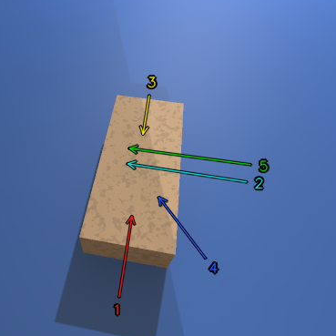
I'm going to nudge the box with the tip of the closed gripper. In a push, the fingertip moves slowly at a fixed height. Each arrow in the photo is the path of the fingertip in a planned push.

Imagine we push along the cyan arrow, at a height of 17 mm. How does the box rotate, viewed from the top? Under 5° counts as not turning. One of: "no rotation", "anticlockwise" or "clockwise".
no rotation
